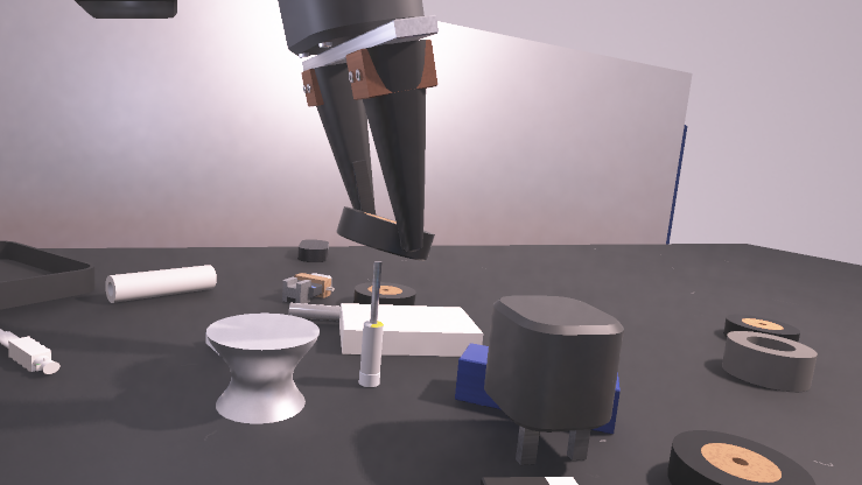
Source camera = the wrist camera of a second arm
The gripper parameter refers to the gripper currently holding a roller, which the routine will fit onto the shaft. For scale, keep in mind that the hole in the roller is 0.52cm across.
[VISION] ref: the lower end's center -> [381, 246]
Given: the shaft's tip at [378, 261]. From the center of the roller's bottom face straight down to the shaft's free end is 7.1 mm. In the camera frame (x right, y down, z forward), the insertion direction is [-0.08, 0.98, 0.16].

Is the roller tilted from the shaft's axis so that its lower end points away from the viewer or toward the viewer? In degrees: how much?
toward, 5°

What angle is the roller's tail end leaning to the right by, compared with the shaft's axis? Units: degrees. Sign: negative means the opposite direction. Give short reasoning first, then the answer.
Lower end at [381, 246]
10 mm back along its center line: [387, 226]
If it were straight, that would be at [383, 225]
The difference has a component of 4.8 px to the right
At about 2.16 px/mm, that's 4.8 / 2.16 = 2.2 mm
Its tail end leans asin(2.2 / 10) = 13° that way, so its lower end points to the left
=> +13
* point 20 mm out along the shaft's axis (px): [381, 219]
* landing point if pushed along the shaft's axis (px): [380, 261]
